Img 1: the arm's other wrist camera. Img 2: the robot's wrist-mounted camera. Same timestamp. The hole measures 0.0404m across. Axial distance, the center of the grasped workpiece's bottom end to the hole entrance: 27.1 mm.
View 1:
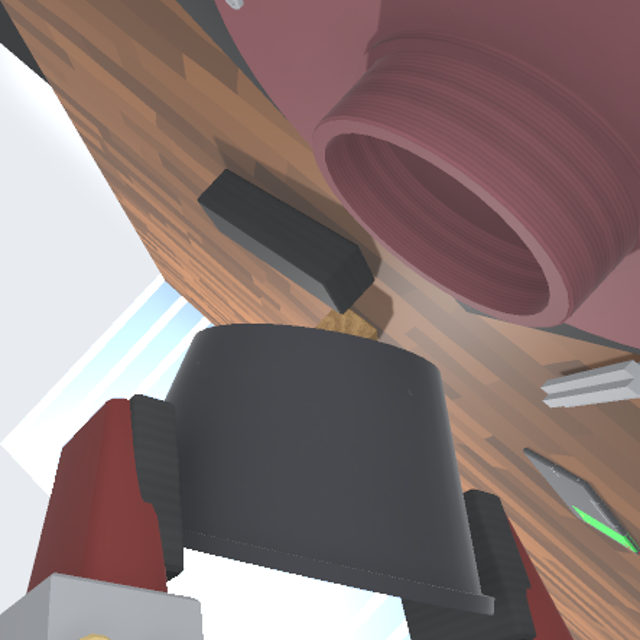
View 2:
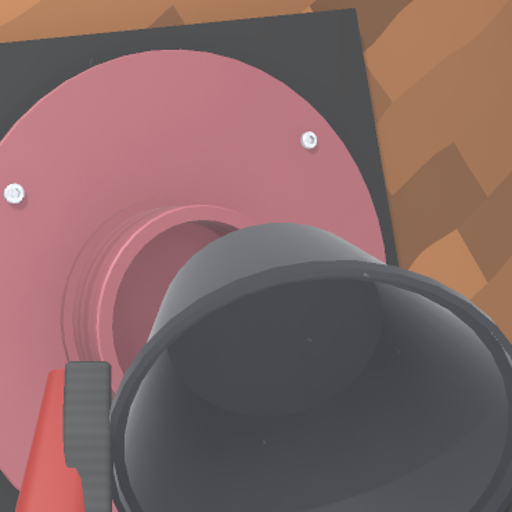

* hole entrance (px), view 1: (426, 226)
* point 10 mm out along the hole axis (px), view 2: (231, 326)
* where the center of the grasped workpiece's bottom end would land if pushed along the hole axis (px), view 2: (192, 309)
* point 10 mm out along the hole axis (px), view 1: (383, 273)
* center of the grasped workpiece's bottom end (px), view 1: (311, 360)
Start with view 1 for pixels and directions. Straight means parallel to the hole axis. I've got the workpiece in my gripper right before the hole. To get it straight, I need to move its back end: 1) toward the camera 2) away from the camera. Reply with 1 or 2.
2
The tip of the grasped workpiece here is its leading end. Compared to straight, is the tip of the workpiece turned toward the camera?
No
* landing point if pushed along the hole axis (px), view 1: (426, 236)
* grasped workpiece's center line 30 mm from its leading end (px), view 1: (284, 557)
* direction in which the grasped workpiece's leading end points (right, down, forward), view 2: [0.00, -0.39, 0.92]
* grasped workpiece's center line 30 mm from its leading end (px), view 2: (316, 450)
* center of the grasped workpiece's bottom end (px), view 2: (271, 325)
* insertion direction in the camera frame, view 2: [-0.39, 0.04, 0.92]
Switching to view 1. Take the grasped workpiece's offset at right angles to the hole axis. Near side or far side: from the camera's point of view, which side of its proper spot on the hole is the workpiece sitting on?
Far side
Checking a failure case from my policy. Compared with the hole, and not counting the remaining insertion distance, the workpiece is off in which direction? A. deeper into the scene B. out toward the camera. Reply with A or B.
A
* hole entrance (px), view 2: (204, 320)
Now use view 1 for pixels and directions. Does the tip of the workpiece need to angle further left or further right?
Further right
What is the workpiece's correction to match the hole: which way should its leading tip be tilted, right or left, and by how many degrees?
Right, 33 degrees
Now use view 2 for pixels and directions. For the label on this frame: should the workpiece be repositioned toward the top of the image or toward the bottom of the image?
Bottom
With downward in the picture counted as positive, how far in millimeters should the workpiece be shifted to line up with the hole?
+1.6 mm
